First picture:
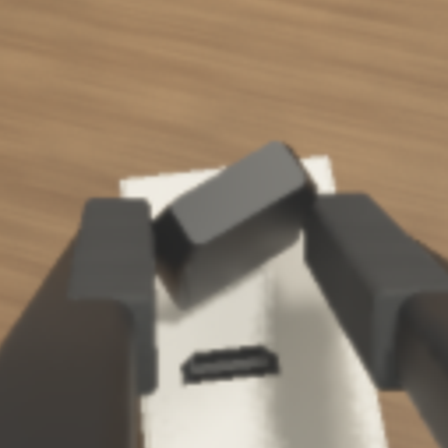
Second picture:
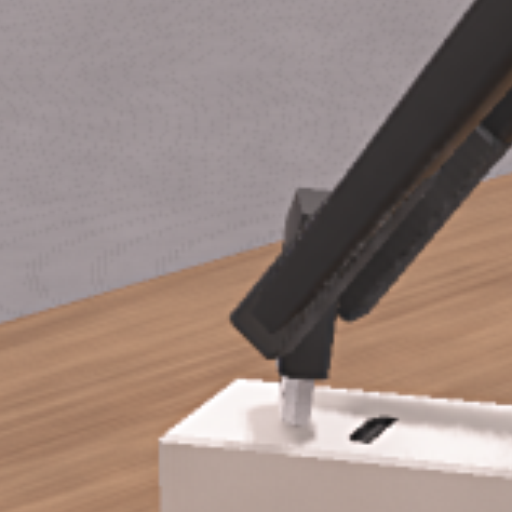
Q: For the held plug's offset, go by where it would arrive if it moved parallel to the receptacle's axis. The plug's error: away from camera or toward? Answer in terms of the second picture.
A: Away from the camera.
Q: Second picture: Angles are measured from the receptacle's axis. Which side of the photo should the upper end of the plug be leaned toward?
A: The left.
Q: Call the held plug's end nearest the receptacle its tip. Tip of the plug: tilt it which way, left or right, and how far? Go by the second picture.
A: 8° to the right
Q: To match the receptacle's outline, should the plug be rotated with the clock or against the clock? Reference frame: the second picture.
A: with
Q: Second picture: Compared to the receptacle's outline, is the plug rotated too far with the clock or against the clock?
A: against
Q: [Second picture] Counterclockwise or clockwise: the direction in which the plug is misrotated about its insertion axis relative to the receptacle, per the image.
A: counterclockwise
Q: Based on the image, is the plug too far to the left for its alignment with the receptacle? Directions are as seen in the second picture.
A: Yes
